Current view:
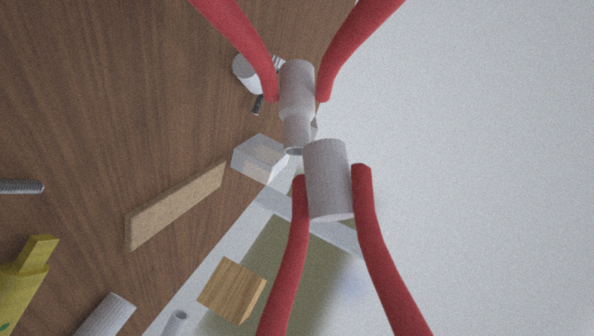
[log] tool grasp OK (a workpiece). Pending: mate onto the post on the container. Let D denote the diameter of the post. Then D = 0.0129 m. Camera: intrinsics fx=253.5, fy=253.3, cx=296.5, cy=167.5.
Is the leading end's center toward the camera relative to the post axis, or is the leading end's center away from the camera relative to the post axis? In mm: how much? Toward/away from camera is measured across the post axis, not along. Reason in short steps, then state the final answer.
Leading end at (323, 148), post at (296, 151)
Gap along the axis ≈ 1.4 mm
Pushed straight on, it lands at (323, 145)
Its miss has a component of 6.0 px toward the camera
Scale that way ≈ 0.78 px/mm
Offset = 6.0 / 0.78 = 7.7 mm
Answer: Toward, 7.7 mm

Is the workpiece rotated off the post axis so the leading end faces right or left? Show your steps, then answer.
Leading end at (323, 148)
30 mm back along its center line: (334, 217)
If it were straight, that would be at (325, 218)
The difference has a component of 8.4 px right
At about 2.54 px/mm, that's 8.4 / 2.54 = 3.3 mm
Its tail end leans asin(3.3 / 30) = 6° that way, so its leading end points left
Answer: Left
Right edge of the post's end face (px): (310, 151)
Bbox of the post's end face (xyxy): [283, 146, 310, 156]
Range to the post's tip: 11.8 cm
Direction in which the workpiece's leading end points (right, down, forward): [-0.11, -0.93, 0.35]
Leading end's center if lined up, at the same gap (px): (296, 154)
